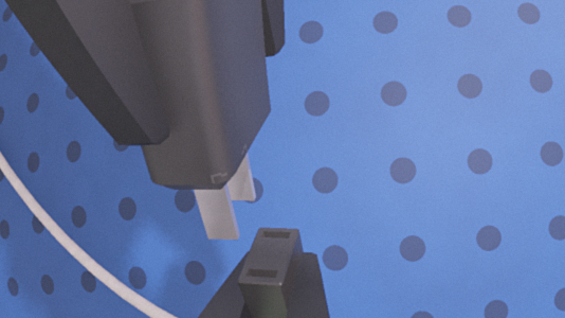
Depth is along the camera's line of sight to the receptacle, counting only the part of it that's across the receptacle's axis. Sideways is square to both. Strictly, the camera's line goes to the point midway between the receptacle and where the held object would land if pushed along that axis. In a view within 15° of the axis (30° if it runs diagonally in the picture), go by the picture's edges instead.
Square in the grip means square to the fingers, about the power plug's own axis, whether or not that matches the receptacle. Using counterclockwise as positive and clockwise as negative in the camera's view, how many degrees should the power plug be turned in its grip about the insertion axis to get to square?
-16°
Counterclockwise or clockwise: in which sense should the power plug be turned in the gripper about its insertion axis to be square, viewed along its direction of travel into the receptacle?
Clockwise
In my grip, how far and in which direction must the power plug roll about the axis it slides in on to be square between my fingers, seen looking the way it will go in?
16° clockwise
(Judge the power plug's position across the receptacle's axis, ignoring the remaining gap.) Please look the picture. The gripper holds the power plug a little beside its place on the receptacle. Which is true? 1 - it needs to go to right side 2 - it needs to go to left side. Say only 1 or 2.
1
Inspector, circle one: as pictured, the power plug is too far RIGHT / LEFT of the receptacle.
Left
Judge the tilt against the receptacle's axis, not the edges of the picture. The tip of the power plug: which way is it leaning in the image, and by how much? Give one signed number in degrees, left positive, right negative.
2°
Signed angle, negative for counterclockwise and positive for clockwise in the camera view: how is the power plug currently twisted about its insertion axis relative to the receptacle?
-3°
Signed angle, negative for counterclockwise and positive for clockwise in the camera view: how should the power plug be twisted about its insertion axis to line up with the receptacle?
3°
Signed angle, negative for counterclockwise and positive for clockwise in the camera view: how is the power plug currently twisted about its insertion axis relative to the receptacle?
-3°
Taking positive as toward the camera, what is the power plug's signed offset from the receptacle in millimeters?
+1.1 mm
